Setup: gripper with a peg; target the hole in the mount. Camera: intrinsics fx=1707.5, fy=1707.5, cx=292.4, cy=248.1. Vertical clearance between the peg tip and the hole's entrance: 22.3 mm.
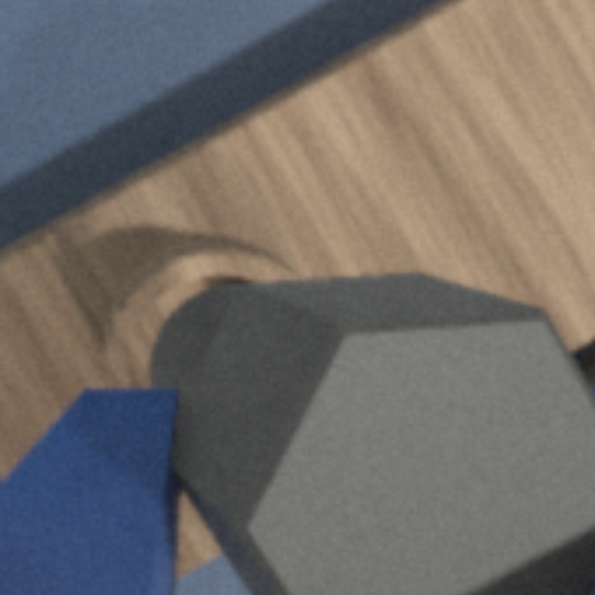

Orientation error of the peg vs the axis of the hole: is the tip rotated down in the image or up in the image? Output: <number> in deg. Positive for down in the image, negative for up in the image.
0
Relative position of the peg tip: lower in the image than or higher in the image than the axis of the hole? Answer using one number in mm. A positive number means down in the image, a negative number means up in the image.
-3.7
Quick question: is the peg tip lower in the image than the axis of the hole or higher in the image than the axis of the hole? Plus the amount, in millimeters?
3.7 mm higher
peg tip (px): (232, 368)
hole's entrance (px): (220, 366)
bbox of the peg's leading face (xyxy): [149, 284, 313, 451]
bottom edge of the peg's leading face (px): (232, 451)
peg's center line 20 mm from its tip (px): (313, 420)
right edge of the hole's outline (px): (311, 364)
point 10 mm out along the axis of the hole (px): (225, 387)
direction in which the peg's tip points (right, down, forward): [-0.28, -0.09, 0.96]
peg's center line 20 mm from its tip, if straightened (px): (249, 424)
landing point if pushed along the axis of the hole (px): (218, 323)
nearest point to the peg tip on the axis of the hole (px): (233, 418)
